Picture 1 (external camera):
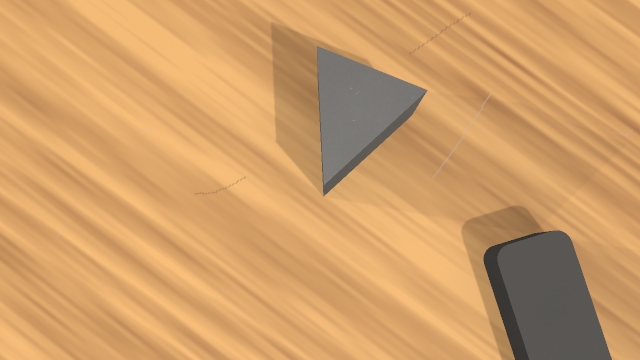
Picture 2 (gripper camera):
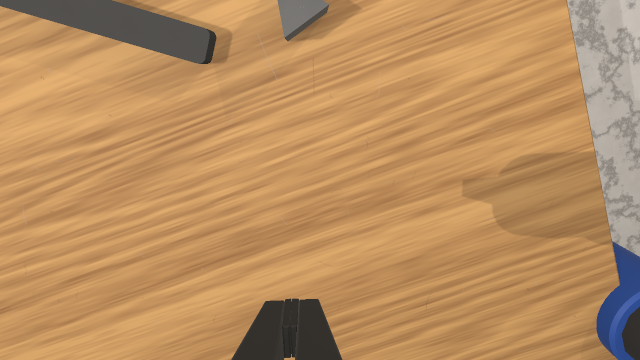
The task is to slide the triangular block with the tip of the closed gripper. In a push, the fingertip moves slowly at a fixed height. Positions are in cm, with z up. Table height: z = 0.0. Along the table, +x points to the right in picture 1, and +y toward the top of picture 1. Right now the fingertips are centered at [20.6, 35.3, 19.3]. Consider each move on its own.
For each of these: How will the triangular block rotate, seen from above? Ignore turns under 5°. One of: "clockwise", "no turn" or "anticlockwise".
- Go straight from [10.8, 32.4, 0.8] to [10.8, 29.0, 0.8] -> clockwise
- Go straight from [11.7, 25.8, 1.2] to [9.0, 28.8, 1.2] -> clockwise
